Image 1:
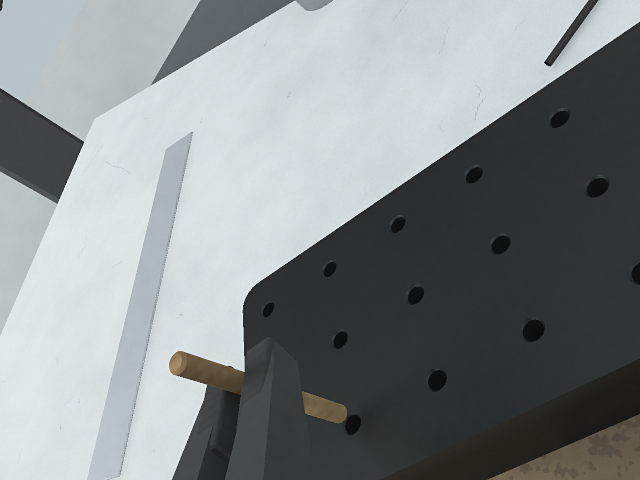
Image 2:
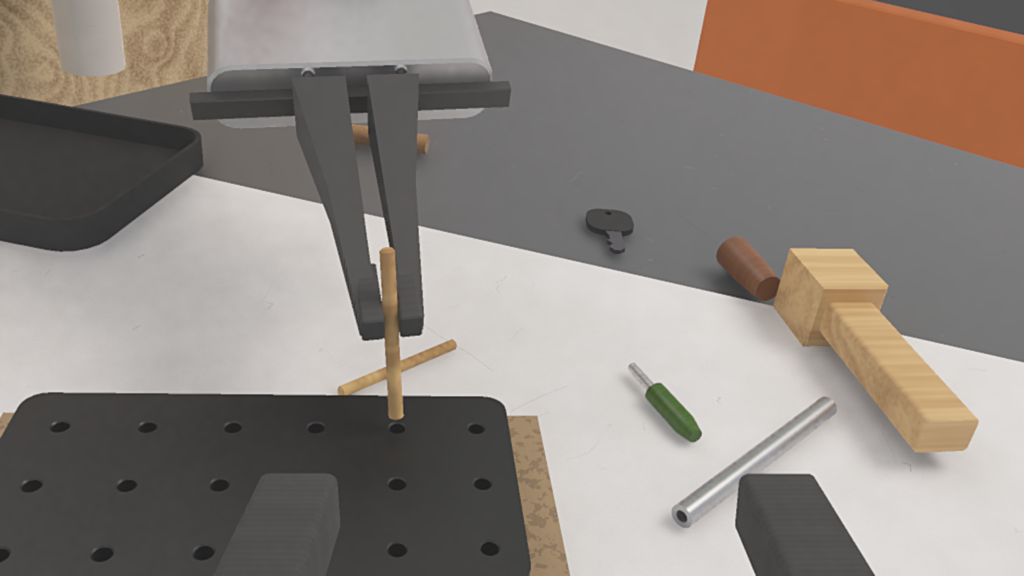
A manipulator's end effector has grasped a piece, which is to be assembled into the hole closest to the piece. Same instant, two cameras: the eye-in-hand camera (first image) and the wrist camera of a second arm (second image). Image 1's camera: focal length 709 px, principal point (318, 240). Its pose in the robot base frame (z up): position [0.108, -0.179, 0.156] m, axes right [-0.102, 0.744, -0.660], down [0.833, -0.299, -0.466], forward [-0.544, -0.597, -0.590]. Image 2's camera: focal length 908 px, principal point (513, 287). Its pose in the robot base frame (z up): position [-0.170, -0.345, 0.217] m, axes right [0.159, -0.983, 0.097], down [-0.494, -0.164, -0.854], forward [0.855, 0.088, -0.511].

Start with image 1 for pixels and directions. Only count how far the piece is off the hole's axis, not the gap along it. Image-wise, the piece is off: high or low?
High

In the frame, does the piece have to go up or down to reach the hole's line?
It has to go down in the frame.

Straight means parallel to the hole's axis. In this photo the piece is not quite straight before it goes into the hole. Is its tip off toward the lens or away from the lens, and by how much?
Away from the lens, 11.2°

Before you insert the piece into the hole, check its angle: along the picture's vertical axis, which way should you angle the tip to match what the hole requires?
Down

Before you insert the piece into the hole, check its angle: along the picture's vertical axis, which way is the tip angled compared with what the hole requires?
Up
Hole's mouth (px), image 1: (351, 423)
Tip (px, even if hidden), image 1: (340, 414)
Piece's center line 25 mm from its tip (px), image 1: (278, 394)
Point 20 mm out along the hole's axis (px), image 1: (296, 396)
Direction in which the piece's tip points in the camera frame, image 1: [0.57, 0.35, 0.75]
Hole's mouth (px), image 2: (397, 427)
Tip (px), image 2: (396, 417)
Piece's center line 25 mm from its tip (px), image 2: (392, 345)
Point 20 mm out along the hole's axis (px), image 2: (399, 377)
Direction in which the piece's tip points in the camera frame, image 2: [0.01, 0.94, 0.34]
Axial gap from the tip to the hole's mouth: 4.6 mm
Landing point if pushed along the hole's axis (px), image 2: (395, 429)
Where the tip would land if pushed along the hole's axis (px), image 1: (352, 420)

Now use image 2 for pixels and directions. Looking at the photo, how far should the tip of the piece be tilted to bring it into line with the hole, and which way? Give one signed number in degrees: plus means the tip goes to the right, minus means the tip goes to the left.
-4.8°

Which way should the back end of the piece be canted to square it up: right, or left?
It should be canted right.
